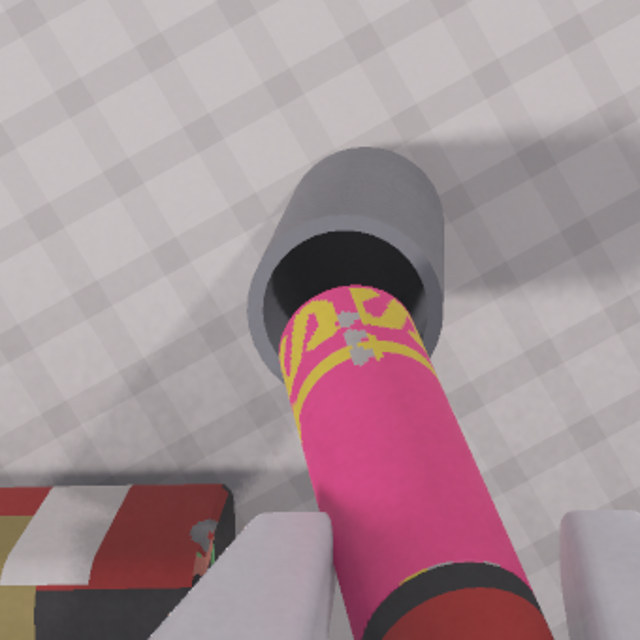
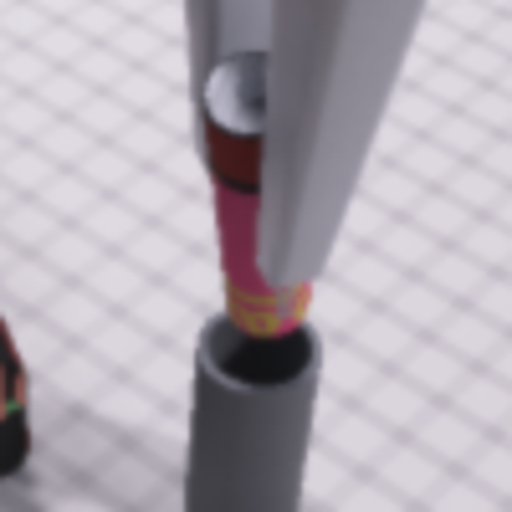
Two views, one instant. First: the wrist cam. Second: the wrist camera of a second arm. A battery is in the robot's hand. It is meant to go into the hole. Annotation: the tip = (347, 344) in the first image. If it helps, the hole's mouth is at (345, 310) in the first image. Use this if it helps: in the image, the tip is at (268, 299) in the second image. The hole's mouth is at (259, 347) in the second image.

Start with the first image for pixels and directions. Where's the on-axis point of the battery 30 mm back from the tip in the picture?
(439, 603)
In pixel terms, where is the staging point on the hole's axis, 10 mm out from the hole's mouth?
(336, 348)
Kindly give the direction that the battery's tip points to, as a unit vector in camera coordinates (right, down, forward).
[-0.25, -0.35, 0.90]
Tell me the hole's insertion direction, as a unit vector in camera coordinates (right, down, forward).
[-0.02, -0.14, 0.99]
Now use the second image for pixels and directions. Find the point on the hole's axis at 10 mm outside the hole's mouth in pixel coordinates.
(266, 290)
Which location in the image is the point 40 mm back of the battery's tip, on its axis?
(254, 115)
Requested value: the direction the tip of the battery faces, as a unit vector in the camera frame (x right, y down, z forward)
[0.13, 0.37, 0.92]
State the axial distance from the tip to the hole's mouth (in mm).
9.1 mm
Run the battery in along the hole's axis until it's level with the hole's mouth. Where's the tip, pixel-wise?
(261, 351)
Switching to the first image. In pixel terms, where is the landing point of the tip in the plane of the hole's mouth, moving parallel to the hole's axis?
(354, 310)
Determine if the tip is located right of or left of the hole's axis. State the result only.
right
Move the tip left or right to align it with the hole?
left
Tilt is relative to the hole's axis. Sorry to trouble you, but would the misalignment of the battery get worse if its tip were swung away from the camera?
No
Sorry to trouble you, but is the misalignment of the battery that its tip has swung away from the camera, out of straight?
No
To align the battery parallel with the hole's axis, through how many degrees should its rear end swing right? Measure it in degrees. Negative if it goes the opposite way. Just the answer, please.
-16
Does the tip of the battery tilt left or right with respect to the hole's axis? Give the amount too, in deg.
left, 16°
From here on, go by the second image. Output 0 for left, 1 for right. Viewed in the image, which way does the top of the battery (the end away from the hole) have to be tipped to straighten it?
1
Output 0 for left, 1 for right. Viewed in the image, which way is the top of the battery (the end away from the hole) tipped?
0
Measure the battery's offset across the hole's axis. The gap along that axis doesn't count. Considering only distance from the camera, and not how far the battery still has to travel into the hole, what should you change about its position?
Move it farther from the camera
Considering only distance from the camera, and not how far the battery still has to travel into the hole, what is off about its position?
It is too close to the camera
